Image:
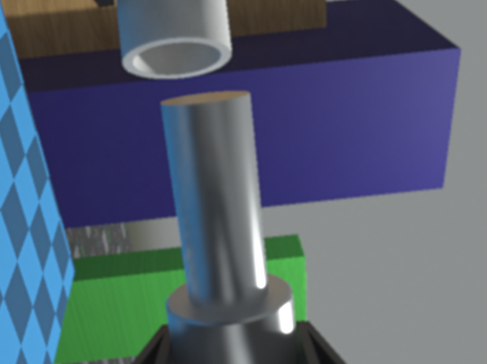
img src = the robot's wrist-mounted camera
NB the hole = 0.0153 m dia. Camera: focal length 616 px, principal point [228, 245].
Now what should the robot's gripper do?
Tilt the gripped peg's tail end 22.7° nearer to the camera, pivoting on its tip. Shift the gripped peg 0.0040 m to the left and 0.0028 m further from the camera. Then slide it straight in.
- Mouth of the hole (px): [177, 59]
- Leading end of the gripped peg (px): [205, 97]
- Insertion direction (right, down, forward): [-0.11, -0.99, 0.06]
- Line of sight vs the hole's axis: 69.6°
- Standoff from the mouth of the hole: 0.0080 m
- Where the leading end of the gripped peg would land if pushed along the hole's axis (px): [199, 51]
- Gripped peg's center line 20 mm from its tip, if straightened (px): [218, 215]
